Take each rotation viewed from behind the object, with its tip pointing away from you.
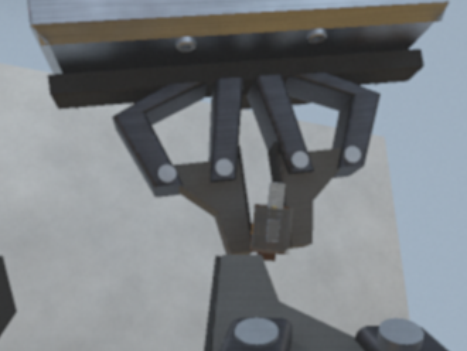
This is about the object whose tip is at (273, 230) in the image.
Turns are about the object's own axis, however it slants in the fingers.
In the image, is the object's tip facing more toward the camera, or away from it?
Toward

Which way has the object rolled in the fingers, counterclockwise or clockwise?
Counterclockwise
